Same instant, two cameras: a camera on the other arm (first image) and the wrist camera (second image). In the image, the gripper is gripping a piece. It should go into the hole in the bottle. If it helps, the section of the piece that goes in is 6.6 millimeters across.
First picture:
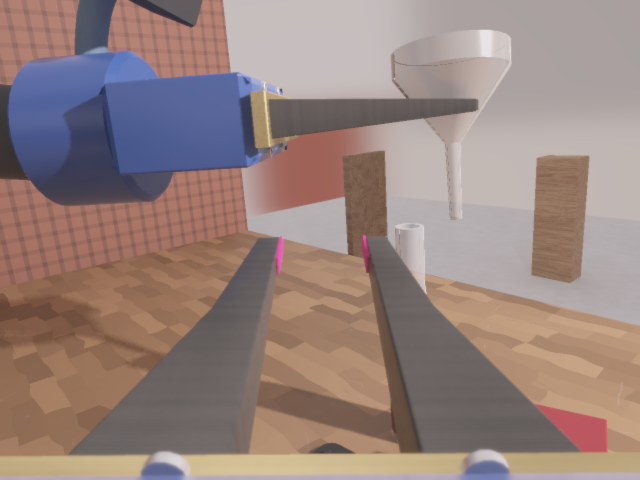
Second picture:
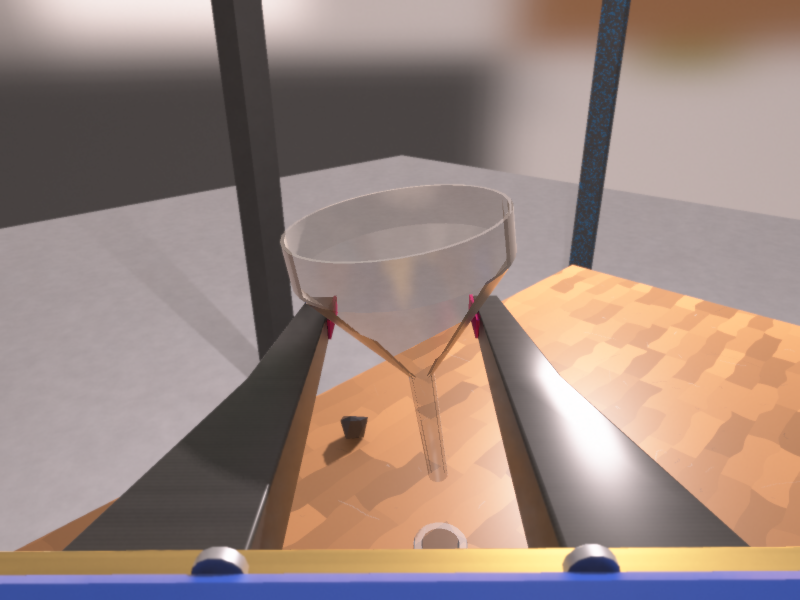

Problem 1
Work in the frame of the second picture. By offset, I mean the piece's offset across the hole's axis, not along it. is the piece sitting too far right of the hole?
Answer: no
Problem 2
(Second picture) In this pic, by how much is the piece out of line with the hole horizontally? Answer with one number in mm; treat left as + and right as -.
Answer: +1 mm
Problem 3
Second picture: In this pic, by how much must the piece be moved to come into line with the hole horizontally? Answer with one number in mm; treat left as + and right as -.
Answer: -1 mm
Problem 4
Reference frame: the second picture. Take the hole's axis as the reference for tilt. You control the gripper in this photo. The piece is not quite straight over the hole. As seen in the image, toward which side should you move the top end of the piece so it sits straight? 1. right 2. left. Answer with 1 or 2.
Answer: 1
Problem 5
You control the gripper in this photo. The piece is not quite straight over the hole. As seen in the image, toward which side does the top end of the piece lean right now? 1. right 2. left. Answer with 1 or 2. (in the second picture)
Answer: 2
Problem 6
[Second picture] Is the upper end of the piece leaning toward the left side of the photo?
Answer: Yes
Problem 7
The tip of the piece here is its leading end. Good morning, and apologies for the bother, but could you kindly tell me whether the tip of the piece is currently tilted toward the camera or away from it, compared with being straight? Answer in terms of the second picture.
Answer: Away
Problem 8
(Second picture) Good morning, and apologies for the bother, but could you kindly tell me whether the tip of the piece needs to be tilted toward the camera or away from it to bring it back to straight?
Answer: Toward
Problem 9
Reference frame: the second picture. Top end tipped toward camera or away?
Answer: toward
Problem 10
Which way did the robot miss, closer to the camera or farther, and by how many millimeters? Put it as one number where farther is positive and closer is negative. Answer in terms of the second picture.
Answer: +21 mm
